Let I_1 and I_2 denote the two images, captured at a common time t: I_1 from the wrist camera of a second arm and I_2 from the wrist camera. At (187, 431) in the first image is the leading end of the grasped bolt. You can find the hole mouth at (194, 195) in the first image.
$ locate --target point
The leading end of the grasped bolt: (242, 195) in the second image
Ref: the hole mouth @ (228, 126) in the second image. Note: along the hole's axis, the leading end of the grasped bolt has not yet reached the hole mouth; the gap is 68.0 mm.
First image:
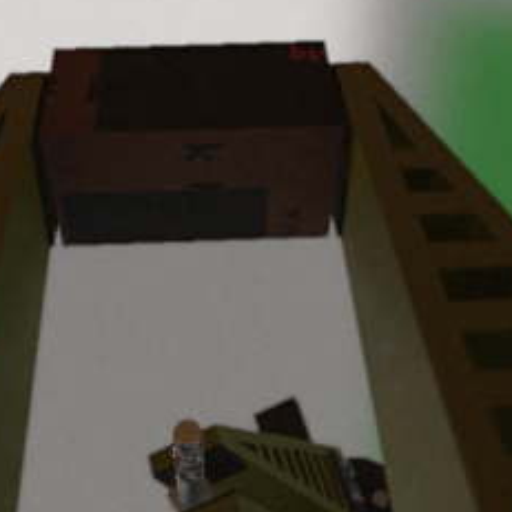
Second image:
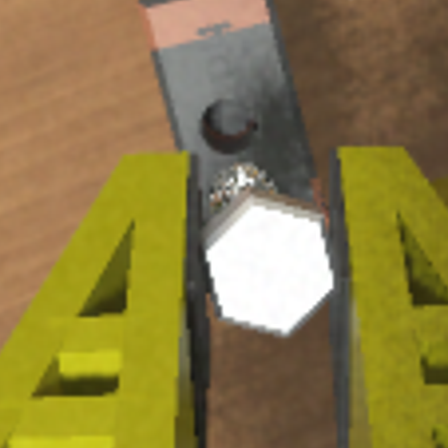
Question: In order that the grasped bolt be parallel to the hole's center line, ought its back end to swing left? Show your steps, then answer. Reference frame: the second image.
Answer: Tip at (242, 195)
30 mm back along its center line: (270, 268)
If it were straight, that would be at (248, 271)
The difference has a component of 21.5 px right
At about 13.99 px/mm, that's 21.5 / 13.99 = 1.5 mm
Its back end leans asin(1.5 / 30) = 3° that way, so its tip points left
=> Yes
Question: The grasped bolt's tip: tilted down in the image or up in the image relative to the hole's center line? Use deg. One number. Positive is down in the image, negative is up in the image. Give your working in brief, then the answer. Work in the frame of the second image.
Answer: Tip at (242, 195)
30 mm back along its center line: (270, 268)
If it were straight, that would be at (248, 271)
The difference has a component of 2.7 px up in the image
At about 13.63 px/mm, that's 2.7 / 13.63 = 0.2 mm
Its back end leans asin(0.2 / 30) = 0° that way
=> 0
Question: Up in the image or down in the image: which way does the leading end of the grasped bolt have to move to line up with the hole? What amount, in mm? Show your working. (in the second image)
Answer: Tip at (242, 195), hole at (228, 126)
Gap along the axis ≈ 68.0 mm
Pushed straight in, it lands at (234, 101)
Its miss has a component of 24.8 px up in the image
Scale that way ≈ 7.63 px/mm
Offset = 24.8 / 7.63 = 3.3 mm
=> Down, 3.3 mm
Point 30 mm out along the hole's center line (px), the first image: (198, 313)
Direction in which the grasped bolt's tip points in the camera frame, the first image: [-0.02, -0.75, -0.66]
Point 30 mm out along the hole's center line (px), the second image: (230, 163)
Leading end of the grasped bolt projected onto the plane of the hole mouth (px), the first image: (174, 204)
